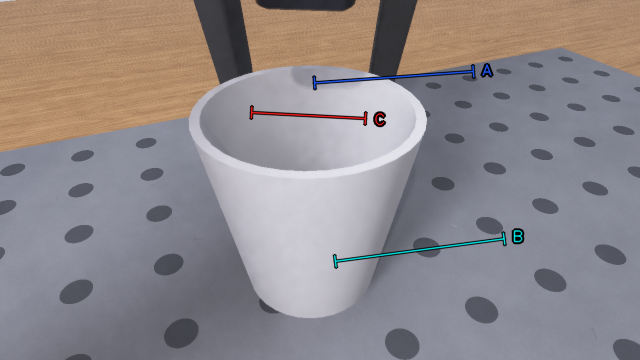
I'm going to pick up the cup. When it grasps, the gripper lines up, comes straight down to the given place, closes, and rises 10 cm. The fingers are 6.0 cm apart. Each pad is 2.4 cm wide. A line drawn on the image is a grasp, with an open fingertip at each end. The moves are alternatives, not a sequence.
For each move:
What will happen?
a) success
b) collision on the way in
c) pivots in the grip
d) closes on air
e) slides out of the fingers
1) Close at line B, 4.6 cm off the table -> b
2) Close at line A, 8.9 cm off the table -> d
